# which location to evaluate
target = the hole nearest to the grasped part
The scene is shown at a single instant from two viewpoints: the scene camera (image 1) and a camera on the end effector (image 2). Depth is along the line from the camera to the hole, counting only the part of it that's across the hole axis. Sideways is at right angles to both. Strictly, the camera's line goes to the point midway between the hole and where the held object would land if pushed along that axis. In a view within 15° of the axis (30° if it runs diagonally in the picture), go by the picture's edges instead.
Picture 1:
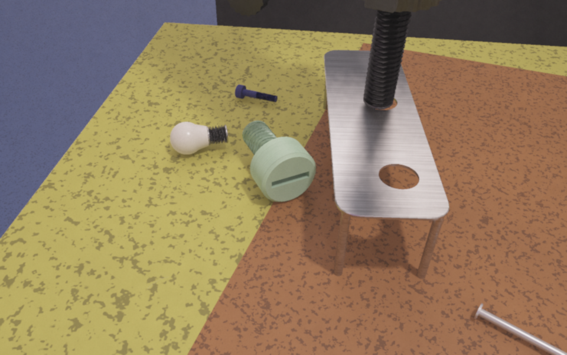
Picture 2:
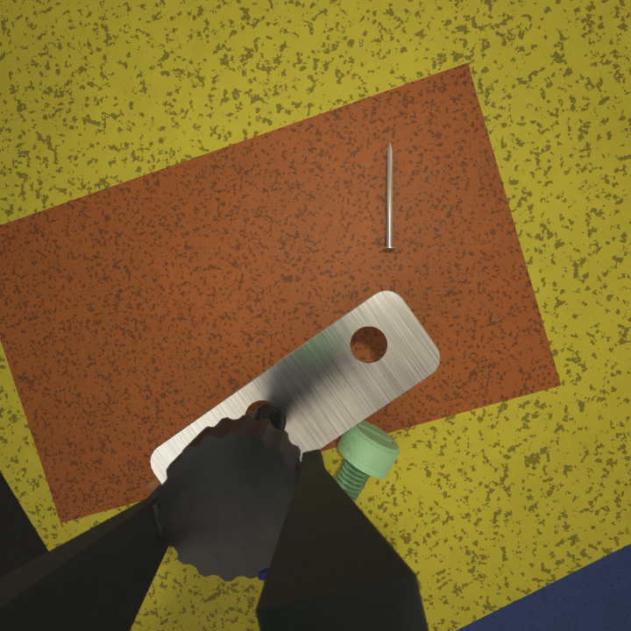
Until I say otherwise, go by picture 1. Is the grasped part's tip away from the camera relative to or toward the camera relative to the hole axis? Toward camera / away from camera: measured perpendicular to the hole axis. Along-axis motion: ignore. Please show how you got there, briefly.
Picture 1: tip at [377, 101], hole at [380, 101]
Picture 2: tip at [270, 419], hole at [262, 418]
Let g be the gap along the axis, d the offset away from picture 1's camera, and s the offset to the right in picture 1
s ≈ -1.9 mm
In picture 1 it looks -0.1 mm out along the axis: 0.87 g + 0.5 d = -0.1
In picture 2 it looks 4.2 mm across the axis (right is positive): -0.57 d - 0.82 s = 4.2
Solving: g = 2.5 mm, d = -4.6 mm
Answer: toward
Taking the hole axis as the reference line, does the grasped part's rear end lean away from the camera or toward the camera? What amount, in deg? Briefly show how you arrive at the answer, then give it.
If it were straight, the grasped part would be seen about 60° from end-on
It's seen about 56° from end-on
Its rear end leans 60 - 56 = 4° toward the camera, so its tip points away from the camera
Answer: 4° toward
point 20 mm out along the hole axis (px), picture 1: [385, 73]
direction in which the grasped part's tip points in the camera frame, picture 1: [-0.02, 0.73, 0.69]
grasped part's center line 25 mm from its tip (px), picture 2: [263, 434]
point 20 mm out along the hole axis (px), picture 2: [254, 431]
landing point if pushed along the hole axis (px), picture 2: [270, 417]
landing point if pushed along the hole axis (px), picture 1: [377, 104]
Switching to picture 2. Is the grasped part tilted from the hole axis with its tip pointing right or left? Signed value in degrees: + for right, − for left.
-1
